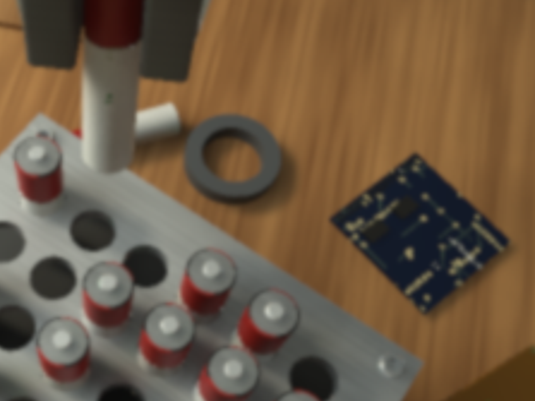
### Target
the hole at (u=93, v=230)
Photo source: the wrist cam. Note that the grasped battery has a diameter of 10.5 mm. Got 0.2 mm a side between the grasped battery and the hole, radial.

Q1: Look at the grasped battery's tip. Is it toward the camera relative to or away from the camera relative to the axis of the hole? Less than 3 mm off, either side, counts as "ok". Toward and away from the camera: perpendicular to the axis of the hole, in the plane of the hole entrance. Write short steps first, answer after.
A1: Bottom at (107, 155), hole at (93, 230)
Gap along the axis ≈ 24.4 mm
Pushed straight in, it lands at (105, 211)
Its miss has a component of 19.2 px away from the camera
Scale that way ≈ 3.78 px/mm
Offset = 19.2 / 3.78 = 5.1 mm
Final answer: Away
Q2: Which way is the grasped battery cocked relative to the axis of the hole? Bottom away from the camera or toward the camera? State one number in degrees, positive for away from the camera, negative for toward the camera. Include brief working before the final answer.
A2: Bottom at (107, 155)
30 mm back along its center line: (112, 38)
If it were straight, that would be at (112, 57)
The difference has a component of 20.6 px away from the camera
At about 4.74 px/mm, that's 20.6 / 4.74 = 4.3 mm
Its upper end leans asin(4.3 / 30) = 8° that way, so its bottom points toward the camera
Final answer: -8
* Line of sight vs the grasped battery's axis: 41°
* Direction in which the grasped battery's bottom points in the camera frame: [-0.03, 0.49, 0.87]
